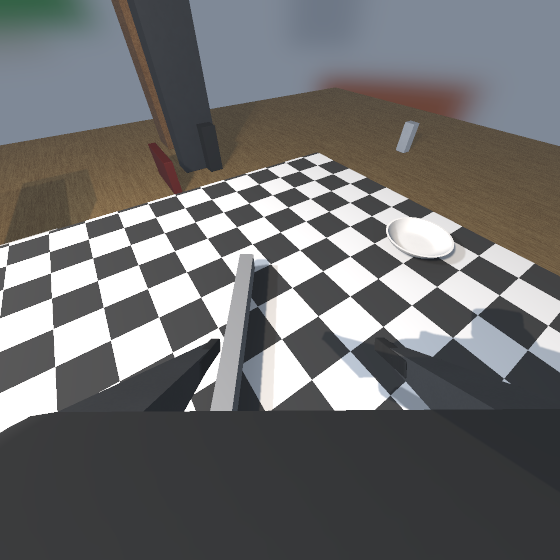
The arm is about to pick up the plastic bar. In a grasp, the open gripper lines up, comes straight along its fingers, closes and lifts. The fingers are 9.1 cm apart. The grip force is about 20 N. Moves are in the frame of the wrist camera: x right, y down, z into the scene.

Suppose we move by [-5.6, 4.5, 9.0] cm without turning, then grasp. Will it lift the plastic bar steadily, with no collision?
Yes.
